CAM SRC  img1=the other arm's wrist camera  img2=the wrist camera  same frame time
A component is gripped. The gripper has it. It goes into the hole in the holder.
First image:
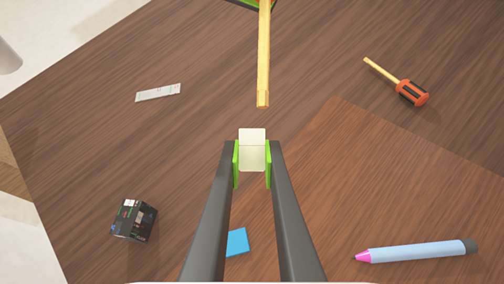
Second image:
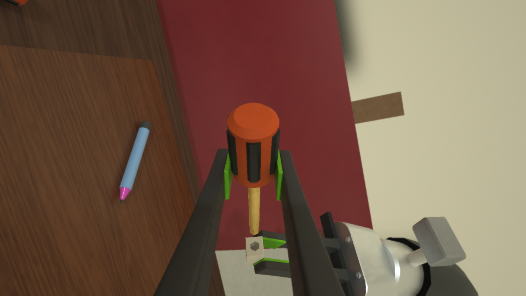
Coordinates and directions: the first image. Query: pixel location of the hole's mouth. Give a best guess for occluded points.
[251, 130]

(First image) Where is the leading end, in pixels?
[262, 107]

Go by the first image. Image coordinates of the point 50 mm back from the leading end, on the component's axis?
[264, 31]

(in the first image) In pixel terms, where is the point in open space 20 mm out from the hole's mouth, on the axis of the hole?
[251, 98]

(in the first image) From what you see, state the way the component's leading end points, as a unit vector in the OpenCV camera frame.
[-0.03, 0.99, -0.16]

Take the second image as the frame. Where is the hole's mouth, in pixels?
[254, 246]

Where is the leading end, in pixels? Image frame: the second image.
[254, 231]

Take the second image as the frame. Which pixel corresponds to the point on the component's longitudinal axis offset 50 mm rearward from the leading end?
[254, 197]

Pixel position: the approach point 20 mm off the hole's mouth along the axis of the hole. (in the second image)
[255, 236]

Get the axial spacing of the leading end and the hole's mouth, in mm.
14.2 mm

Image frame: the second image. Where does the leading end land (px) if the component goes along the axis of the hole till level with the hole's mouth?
[254, 238]

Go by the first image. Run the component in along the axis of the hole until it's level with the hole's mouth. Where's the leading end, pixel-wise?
[262, 130]

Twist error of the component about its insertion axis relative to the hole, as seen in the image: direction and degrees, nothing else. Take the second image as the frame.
clockwise 11.9°

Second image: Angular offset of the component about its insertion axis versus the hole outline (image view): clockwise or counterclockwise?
clockwise

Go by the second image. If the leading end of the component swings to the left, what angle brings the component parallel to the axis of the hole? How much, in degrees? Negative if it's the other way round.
1.2

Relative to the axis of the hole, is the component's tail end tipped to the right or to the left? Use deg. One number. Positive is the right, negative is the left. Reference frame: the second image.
-1.2

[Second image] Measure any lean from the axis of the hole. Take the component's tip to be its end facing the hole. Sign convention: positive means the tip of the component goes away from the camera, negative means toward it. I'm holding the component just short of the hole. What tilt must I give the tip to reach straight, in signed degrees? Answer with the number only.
1.5

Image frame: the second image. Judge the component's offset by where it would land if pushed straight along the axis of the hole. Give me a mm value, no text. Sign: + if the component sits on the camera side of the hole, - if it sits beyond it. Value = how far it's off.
-6.3

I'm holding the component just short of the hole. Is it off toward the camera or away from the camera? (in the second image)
It's off away from the camera.

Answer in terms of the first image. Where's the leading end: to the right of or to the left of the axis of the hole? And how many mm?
Right, 6.4 mm
